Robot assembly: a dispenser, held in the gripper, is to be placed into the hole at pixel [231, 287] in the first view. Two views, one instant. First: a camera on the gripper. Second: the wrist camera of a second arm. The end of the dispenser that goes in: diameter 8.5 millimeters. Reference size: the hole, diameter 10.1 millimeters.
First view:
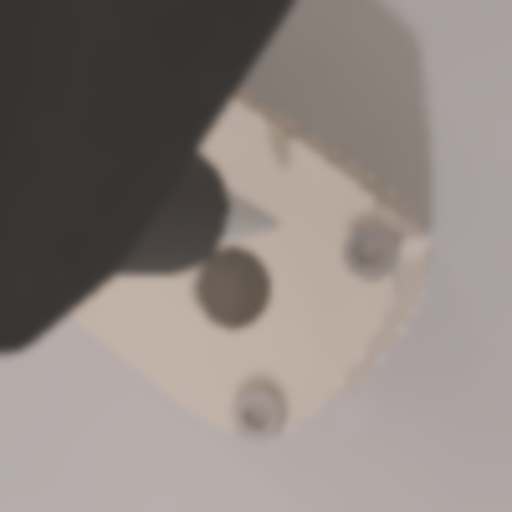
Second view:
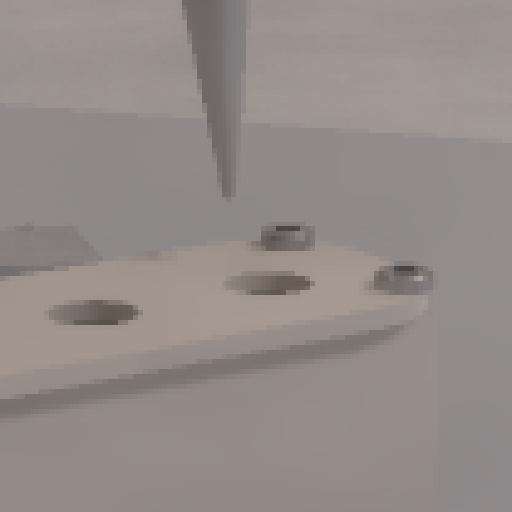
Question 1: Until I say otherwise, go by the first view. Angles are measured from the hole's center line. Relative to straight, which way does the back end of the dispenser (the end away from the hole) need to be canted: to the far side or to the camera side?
Camera side
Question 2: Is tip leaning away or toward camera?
toward
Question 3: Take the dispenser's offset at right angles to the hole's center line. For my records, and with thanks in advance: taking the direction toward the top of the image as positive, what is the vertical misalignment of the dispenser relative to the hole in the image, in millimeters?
+7 mm
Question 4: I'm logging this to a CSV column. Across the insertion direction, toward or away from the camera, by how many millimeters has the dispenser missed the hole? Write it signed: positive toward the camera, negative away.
8
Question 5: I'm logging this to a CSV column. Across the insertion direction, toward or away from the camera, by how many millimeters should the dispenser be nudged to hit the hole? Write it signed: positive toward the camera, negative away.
-8
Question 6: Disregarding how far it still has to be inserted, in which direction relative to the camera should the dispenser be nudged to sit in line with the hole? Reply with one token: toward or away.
away
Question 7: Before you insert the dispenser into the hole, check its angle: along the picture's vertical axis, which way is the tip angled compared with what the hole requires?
Down
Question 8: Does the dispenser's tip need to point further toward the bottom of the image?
No
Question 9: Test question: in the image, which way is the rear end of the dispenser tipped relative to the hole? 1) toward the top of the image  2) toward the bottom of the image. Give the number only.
1
